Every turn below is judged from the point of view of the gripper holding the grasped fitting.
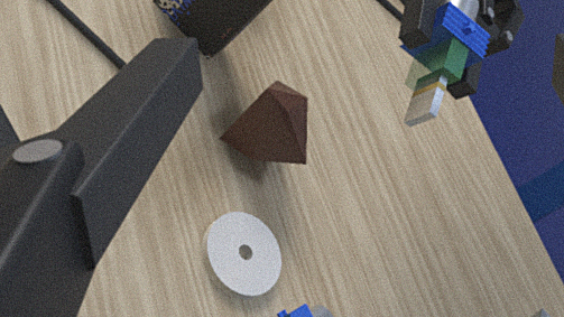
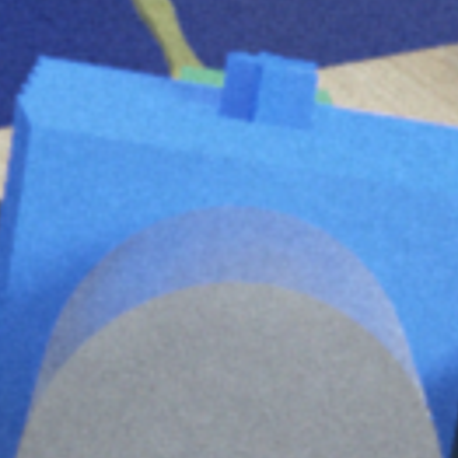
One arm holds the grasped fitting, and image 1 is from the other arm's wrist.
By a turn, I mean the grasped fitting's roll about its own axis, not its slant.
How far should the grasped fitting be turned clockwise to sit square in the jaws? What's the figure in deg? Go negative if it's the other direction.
-10.4

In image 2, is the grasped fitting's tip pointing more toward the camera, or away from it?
Away
